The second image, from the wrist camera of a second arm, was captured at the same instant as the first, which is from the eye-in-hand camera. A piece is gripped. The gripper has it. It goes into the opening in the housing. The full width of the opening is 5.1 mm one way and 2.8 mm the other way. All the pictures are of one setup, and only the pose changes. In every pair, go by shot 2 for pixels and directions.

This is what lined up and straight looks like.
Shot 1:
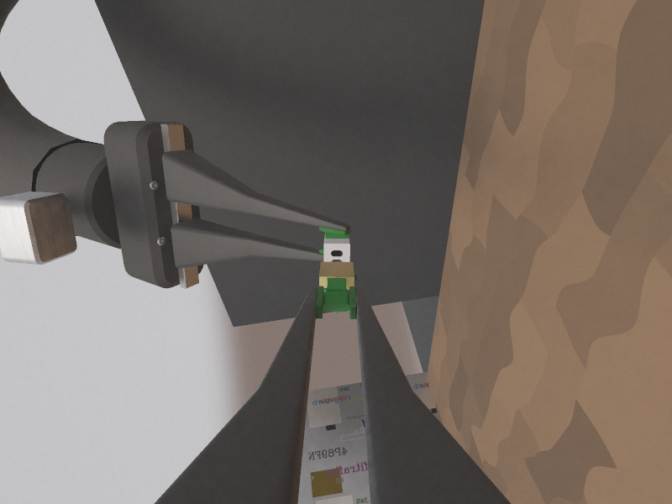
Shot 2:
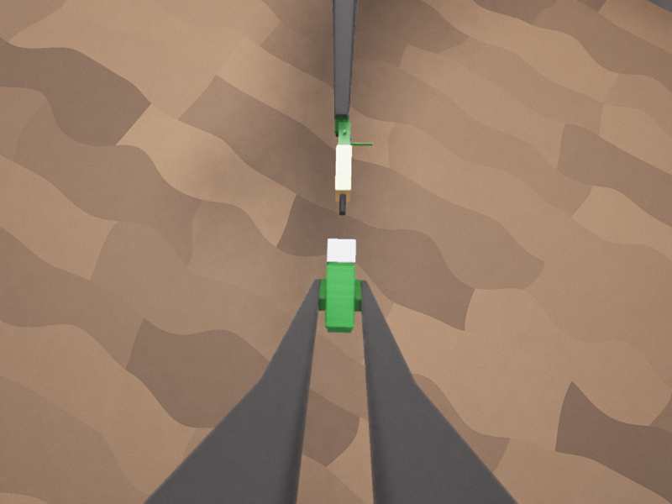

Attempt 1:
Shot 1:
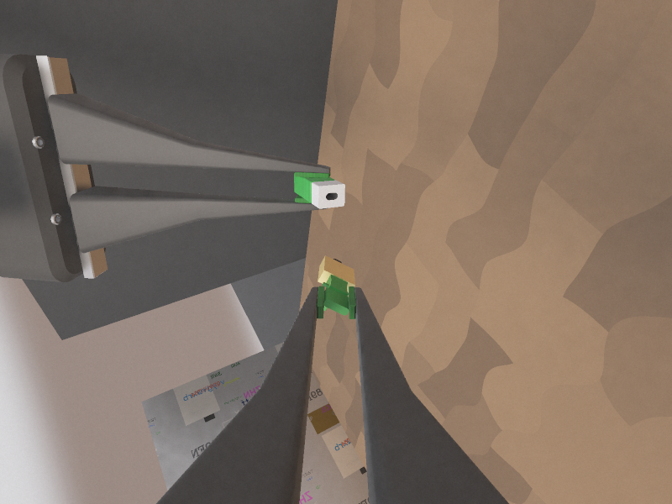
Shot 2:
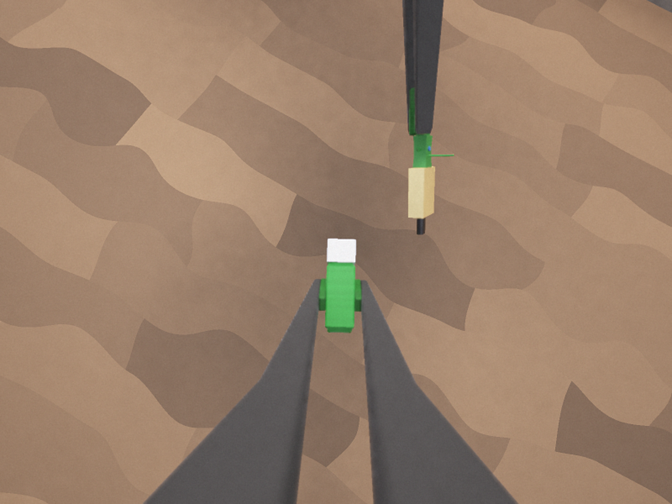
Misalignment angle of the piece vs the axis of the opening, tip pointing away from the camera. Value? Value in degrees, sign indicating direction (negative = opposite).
26

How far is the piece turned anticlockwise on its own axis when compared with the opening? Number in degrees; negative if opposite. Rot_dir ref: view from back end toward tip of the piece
-27

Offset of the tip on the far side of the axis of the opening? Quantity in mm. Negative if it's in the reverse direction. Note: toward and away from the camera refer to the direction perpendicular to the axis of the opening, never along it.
3

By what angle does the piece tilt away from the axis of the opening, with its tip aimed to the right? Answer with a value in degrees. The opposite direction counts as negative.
0

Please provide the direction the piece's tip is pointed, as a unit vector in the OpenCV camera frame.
[0.02, 0.97, 0.23]

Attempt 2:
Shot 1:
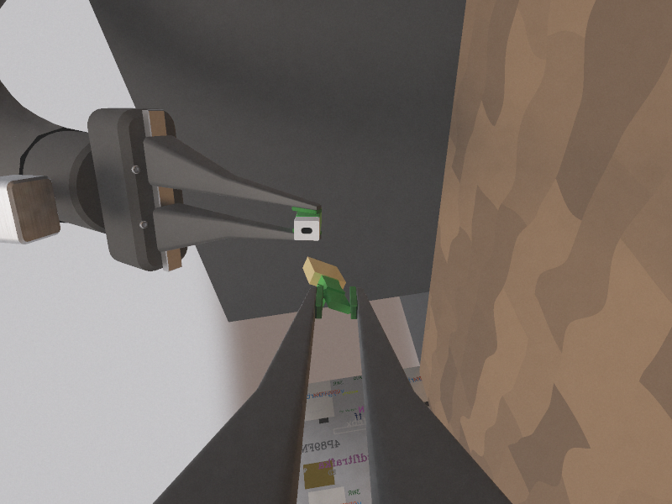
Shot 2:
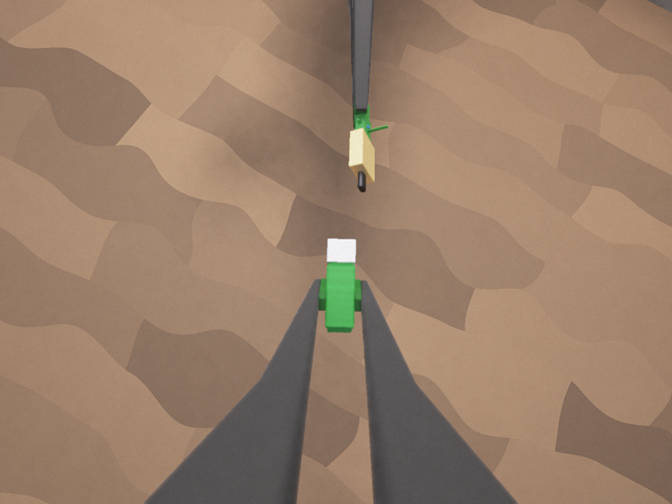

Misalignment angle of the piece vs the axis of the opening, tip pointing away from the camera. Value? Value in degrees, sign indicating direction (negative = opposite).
-13

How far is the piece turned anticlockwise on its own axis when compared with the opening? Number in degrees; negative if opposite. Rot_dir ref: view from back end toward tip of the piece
-24

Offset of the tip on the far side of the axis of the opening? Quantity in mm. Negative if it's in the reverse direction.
6

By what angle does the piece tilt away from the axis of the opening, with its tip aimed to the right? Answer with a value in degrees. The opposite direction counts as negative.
0

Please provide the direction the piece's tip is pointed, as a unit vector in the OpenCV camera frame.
[-0.04, 0.90, -0.43]
